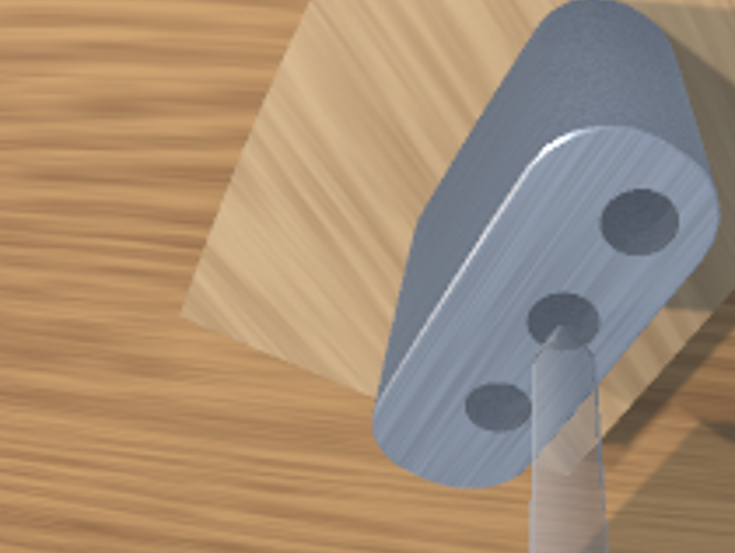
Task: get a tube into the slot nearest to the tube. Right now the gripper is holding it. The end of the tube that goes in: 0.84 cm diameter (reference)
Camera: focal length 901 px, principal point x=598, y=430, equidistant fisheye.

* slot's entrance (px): x=563, y=322
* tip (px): x=563, y=330
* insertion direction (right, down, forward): [-0.04, -0.70, 0.71]
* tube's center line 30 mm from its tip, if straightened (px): x=565, y=492
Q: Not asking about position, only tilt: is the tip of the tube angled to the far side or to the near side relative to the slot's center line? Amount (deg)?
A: 0°
